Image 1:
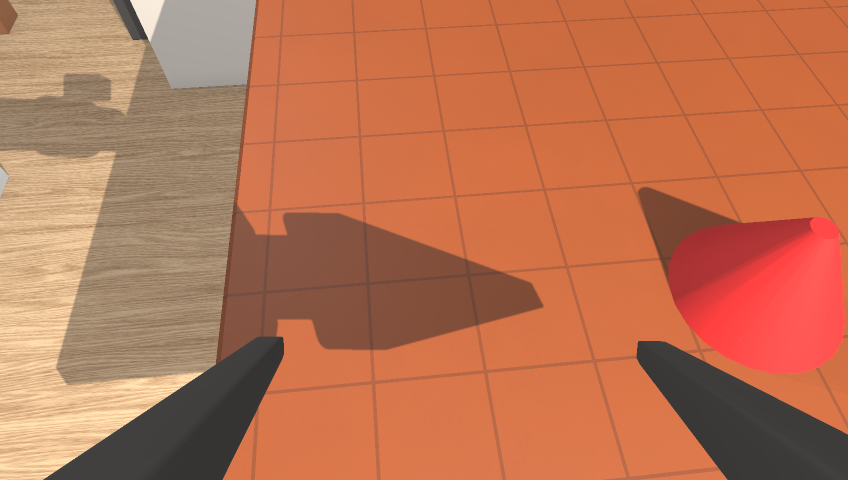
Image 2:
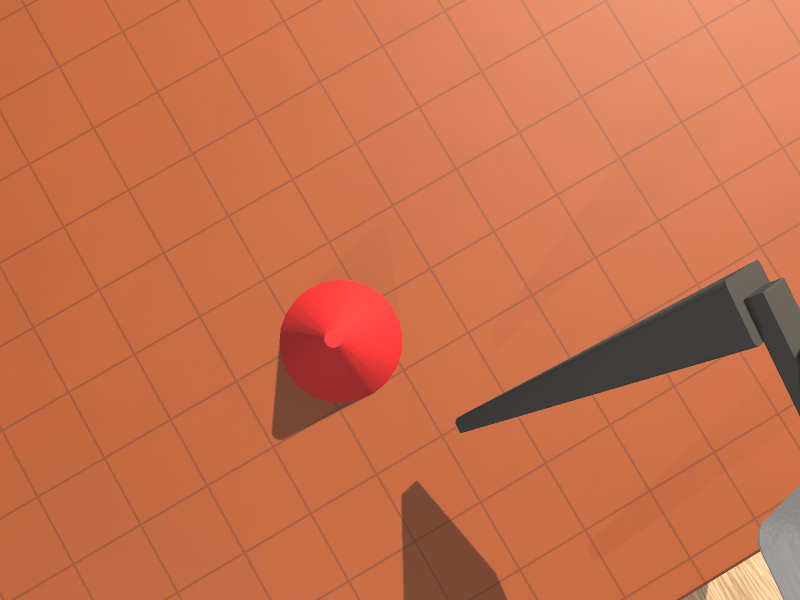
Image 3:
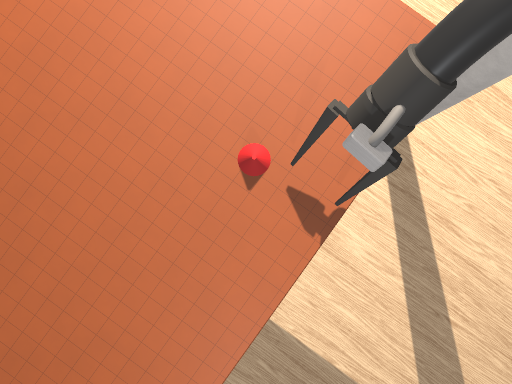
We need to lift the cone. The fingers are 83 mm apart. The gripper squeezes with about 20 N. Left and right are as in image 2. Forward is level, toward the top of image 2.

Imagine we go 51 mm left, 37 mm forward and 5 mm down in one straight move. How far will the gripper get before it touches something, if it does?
About 47 mm
